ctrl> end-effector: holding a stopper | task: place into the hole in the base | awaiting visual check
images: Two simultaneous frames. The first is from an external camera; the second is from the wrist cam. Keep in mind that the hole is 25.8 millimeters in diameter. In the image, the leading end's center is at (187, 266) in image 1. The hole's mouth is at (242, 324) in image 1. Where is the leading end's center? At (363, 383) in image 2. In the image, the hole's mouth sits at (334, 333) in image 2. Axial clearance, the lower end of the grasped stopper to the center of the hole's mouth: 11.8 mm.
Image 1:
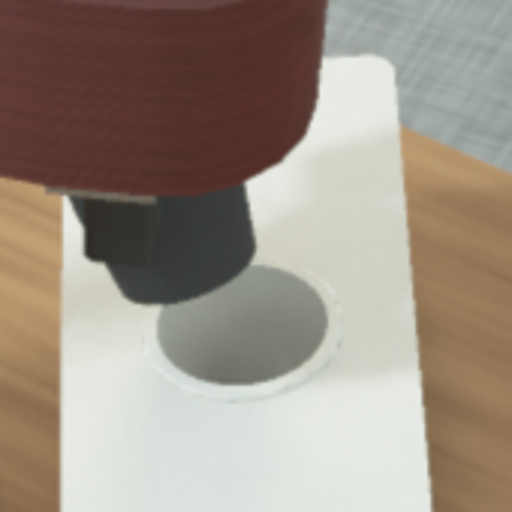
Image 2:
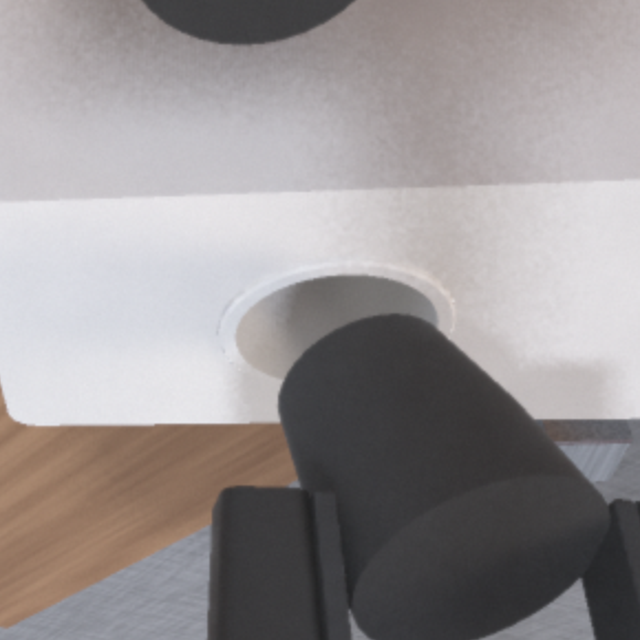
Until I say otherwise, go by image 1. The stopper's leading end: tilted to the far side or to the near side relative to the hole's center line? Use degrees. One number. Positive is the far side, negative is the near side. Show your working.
If it were straight, the stopper would be seen about 46° from end-on
It's seen about 63° from end-on
Its tail end leans 63 - 46 = 17° to the far side, so its leading end points to the near side
Answer: -17
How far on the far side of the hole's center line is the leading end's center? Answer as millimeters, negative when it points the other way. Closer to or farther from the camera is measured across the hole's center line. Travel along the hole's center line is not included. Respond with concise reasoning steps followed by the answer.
Image 1: leading end at (187, 266), hole at (242, 324)
Image 2: leading end at (363, 383), hole at (334, 333)
Let g be the gap along the axis, d the offset away from image 1's camera, and s the offset to the right in image 1
s ≈ -7.0 mm
In image 1 it looks 9.3 mm out along the axis: 0.71 g + 0.7 d + 0.01 s = 9.3
In image 2 it looks 2.3 mm across the axis (right is positive): 0.99 d - 0.13 s = 2.3
Solving: g = 11.8 mm, d = 1.4 mm
Answer: 1.4
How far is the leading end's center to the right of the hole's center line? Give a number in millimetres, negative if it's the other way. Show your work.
Leading end at (187, 266), hole at (242, 324)
Gap along the axis ≈ 11.8 mm
Pushed straight in, it lands at (194, 322)
Its miss has a component of 46.9 px left
Scale that way ≈ 6.7 px/mm
Offset = 46.9 / 6.7 = 7.0 mm
Answer: -7.0
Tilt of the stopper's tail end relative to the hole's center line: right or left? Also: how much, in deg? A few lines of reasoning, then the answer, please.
Leading end at (187, 266)
10 mm back along its center line: (166, 208)
If it were straight, that would be at (182, 216)
The difference has a component of 14.6 px left
At about 6.88 px/mm, that's 14.6 / 6.88 = 2.1 mm
Its tail end leans asin(2.1 / 10) = 12° that way, so its leading end points right
Answer: 12 degrees left
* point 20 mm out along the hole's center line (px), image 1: (231, 226)
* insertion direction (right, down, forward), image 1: [0.04, 0.67, 0.74]
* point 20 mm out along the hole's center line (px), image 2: (356, 473)
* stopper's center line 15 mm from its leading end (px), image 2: (424, 478)
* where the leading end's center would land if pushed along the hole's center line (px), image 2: (349, 302)
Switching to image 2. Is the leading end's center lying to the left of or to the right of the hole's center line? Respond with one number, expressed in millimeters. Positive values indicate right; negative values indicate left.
2.4
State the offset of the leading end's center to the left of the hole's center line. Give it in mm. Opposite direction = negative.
-2.4
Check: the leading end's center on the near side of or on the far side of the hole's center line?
near side
